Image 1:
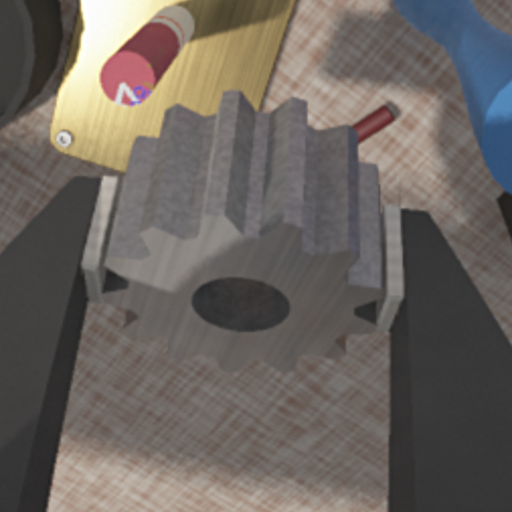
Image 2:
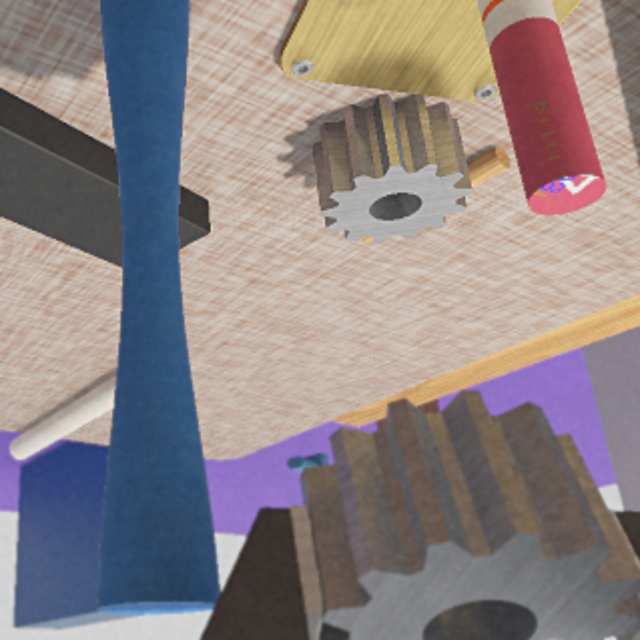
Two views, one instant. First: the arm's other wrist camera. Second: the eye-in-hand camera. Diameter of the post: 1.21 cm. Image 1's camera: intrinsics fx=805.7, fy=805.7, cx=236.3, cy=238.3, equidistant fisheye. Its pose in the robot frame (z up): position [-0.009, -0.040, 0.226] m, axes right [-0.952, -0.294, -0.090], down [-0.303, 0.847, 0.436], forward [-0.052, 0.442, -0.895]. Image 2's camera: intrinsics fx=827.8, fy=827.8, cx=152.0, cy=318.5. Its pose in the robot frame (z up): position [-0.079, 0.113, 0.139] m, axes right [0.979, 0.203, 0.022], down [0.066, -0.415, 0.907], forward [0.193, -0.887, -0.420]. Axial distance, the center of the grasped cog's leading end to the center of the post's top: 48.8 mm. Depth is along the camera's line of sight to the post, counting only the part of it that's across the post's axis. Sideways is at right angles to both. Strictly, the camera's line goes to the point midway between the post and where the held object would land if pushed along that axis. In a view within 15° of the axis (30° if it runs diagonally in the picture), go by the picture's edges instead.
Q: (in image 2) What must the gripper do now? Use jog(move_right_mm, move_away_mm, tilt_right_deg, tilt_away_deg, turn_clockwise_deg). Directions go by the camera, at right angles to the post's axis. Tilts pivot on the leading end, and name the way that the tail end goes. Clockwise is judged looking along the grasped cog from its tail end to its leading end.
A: jog(27.3, 13.6, -9, 25, 0)
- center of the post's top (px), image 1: [126, 79]
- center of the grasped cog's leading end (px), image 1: [252, 184]
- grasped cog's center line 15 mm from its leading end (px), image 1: [244, 264]
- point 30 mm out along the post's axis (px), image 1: [90, 122]
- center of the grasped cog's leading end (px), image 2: [434, 488]
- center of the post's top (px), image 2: [566, 196]
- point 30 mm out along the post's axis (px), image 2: [612, 362]
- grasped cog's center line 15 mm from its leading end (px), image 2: [463, 580]
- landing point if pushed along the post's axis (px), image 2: [386, 197]
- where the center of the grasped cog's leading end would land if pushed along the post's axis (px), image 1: [269, 97]
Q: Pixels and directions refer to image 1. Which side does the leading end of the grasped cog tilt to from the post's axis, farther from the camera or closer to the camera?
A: closer
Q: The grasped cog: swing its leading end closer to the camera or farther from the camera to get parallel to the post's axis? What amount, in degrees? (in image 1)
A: 24° farther
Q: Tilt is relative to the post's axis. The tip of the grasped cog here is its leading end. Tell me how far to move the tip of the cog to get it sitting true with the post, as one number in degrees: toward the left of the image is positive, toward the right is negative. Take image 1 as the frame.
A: -11°
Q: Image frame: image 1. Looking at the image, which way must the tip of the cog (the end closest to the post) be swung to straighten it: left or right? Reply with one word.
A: right
